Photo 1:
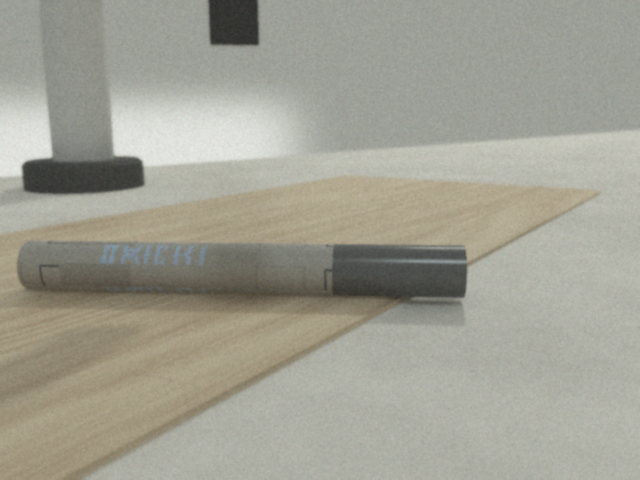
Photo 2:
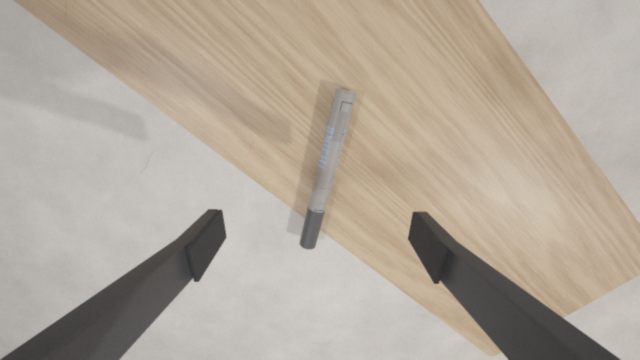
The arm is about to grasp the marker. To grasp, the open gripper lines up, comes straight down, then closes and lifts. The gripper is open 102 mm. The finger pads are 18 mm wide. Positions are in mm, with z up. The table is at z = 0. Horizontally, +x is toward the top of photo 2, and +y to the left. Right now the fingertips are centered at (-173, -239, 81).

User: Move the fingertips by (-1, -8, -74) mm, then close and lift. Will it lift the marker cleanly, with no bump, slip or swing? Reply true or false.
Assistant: true
